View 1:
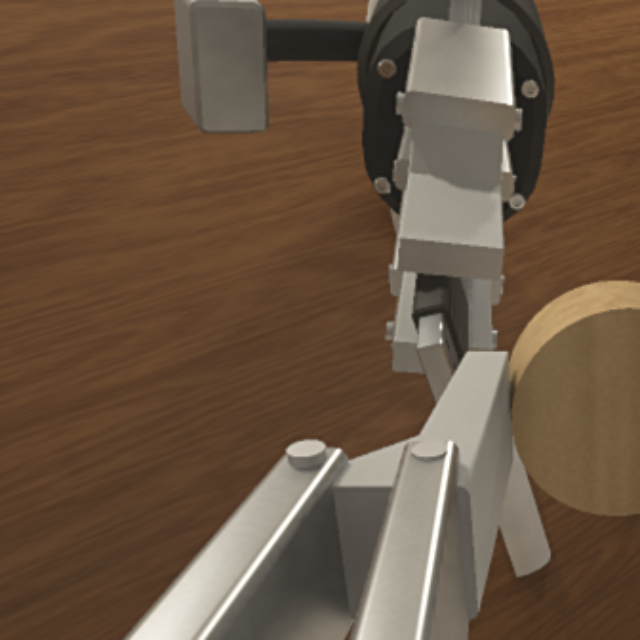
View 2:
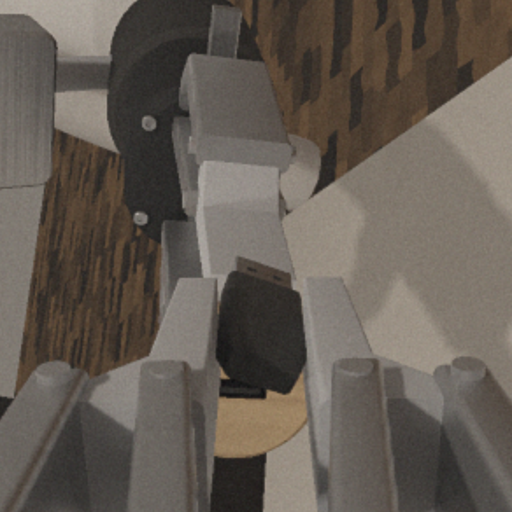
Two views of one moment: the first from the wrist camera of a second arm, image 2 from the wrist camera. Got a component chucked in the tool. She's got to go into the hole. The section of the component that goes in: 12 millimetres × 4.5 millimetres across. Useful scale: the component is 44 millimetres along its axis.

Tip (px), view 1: (438, 375)
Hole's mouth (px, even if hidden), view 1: (607, 376)
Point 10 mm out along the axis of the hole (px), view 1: (599, 355)
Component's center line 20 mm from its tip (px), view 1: (441, 322)
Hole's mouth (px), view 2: (240, 388)
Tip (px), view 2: (260, 273)
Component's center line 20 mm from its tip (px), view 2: (260, 312)
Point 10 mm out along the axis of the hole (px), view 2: (245, 410)
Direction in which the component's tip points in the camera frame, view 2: [-0.02, -0.43, 0.90]
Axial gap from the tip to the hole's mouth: 4.7 mm
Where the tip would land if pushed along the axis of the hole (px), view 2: (257, 266)
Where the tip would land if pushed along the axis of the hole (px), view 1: (438, 385)
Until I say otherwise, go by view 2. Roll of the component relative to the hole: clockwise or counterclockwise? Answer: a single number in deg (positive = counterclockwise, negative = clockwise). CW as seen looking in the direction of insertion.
-12
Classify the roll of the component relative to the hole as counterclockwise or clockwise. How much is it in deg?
12 deg clockwise
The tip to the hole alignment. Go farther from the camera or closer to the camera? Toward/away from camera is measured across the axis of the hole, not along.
Farther
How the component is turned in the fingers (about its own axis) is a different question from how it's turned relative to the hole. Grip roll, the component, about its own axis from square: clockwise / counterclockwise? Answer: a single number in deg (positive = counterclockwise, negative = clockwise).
-20
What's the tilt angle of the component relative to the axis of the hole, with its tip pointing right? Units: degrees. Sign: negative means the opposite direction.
8
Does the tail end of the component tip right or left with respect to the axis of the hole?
Left
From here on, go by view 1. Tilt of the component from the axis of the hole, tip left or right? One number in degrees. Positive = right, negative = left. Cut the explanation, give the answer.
-2
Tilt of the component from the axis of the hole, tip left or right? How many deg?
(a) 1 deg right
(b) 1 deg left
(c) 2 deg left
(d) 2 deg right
c
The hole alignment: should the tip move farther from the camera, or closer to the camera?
Farther
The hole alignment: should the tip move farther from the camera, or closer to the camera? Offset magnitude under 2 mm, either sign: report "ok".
Farther
